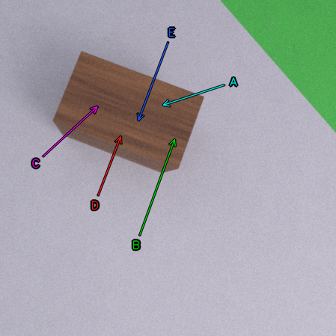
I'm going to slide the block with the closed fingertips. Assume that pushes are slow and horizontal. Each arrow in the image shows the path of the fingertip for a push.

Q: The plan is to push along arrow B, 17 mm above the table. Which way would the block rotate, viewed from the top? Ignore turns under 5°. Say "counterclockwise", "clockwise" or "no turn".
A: counterclockwise
